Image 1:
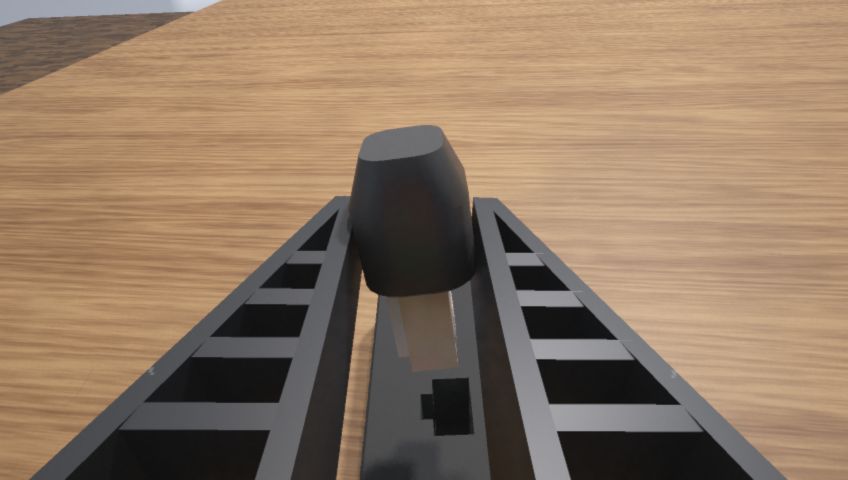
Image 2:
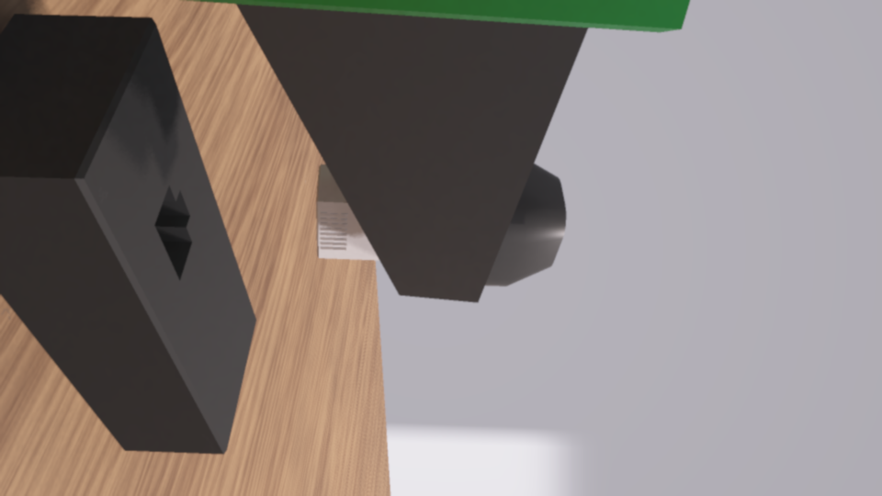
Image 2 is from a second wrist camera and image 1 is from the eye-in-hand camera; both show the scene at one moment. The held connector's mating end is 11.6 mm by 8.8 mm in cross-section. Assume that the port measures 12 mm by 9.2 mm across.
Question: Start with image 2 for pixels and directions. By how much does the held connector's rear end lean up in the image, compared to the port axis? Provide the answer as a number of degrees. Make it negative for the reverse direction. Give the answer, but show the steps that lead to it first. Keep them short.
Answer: Leading end at [317, 212]
30 mm back along its center line: [536, 221]
If it were straight, that would be at [541, 219]
The difference has a component of 2.5 px down in the image
At about 7.35 px/mm, that's 2.5 / 7.35 = 0.3 mm
Its rear end leans asin(0.3 / 30) = 1° that way, so its leading end points up in the image
Answer: -1
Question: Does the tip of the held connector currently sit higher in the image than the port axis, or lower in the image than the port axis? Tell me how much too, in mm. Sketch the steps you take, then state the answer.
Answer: Leading end at [317, 212], port at [174, 234]
Gap along the axis ≈ 19.6 mm
Pushed straight in, it lands at [173, 207]
Its miss has a component of 26.4 px up in the image
Scale that way ≈ 7.39 px/mm
Offset = 26.4 / 7.39 = 3.6 mm
Answer: higher, 3.6 mm
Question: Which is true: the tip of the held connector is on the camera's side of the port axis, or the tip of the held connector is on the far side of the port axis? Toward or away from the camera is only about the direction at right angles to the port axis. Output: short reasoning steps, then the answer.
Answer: Image 2: leading end at [317, 212], port at [174, 234]
Image 1: leading end at [435, 343], port at [452, 405]
Let g be the gap along the axis, d the offset away from image 2's camera, and s the offset downward in image 2
s ≈ -3.6 mm
In image 2 it looks 18.0 mm out along the axis: 0.94 g + 0.35 d + 0.01 s = 18.0
In image 1 it looks -2.2 mm across the axis (right is positive): -0.66 d + 0.75 s = -2.2
Solving: g = 19.5 mm, d = -0.8 mm
Answer: camera's side
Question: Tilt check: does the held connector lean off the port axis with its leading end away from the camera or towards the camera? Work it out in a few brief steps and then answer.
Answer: Leading end at [317, 212]
30 mm back along its center line: [536, 221]
If it were straight, that would be at [541, 219]
The difference has a component of 3.5 px away from the camera
At about 0.88 px/mm, that's 3.5 / 0.88 = 4.0 mm
Its rear end leans asin(4.0 / 30) = 8° that way, so its leading end points towards the camera
Answer: towards
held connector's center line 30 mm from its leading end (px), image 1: [404, 159]
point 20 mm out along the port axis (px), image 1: [448, 327]
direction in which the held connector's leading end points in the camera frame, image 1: [0.14, 0.86, 0.49]
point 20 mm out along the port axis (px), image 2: [321, 238]
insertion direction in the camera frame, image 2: [-1.00, -0.03, 0.02]
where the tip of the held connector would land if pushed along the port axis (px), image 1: [440, 420]
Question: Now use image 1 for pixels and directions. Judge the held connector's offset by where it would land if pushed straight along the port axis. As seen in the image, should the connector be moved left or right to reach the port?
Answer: Right
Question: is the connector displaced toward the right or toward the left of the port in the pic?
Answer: toward the left
